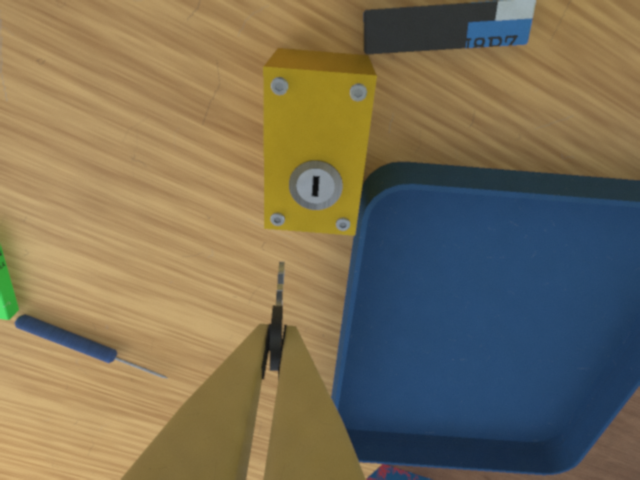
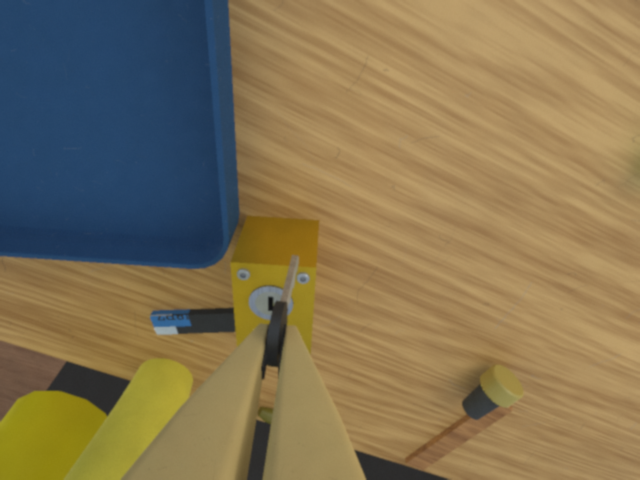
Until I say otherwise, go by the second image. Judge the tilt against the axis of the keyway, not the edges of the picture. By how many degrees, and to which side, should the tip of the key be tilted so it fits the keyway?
4° to the left
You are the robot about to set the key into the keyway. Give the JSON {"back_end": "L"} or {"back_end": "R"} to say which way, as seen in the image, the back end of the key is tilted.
{"back_end": "L"}
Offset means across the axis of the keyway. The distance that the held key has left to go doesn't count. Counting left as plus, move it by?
7.3 mm
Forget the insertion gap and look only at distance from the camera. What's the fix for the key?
Move it away from the camera.
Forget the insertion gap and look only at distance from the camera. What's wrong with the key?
Too close to the camera.
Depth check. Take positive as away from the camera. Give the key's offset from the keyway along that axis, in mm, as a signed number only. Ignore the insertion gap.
-32.5
